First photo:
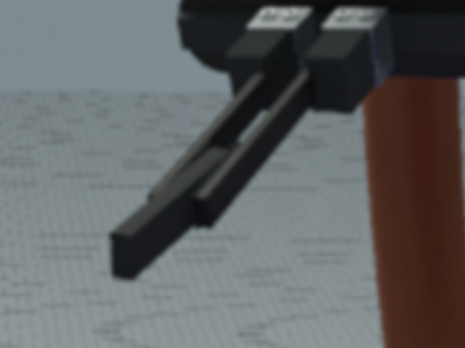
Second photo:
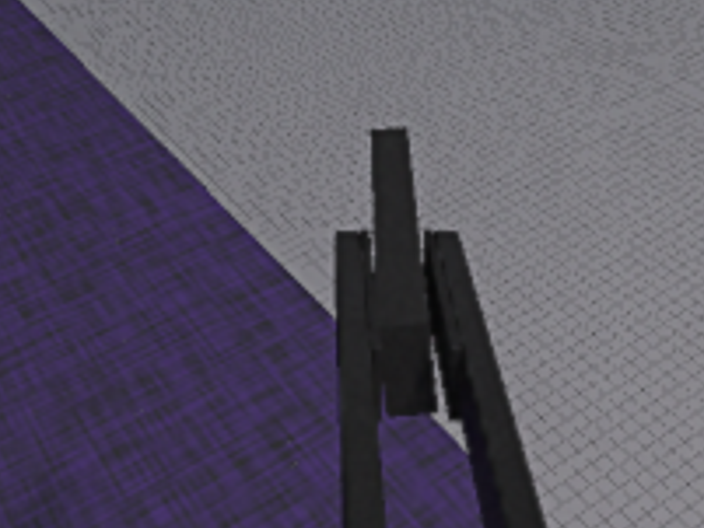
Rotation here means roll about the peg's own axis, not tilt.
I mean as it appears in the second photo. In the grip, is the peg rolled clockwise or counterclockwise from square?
counterclockwise
